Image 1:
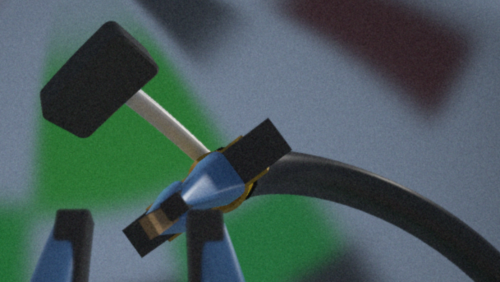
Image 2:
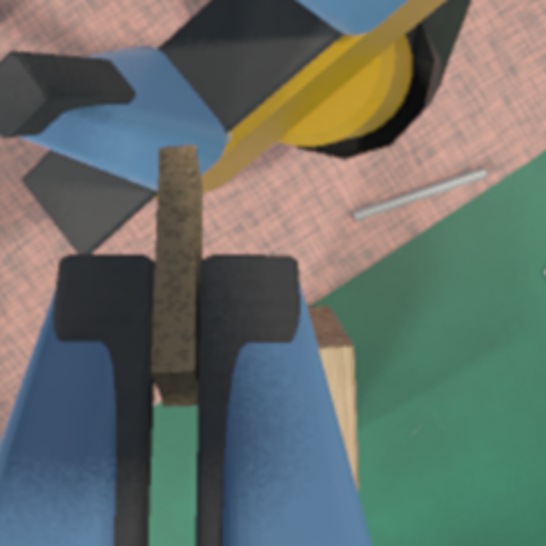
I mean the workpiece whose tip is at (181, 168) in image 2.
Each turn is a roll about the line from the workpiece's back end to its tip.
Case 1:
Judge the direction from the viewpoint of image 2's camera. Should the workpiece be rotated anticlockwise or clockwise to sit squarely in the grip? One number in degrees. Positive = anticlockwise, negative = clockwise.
-4

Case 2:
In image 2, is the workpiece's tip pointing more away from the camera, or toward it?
away
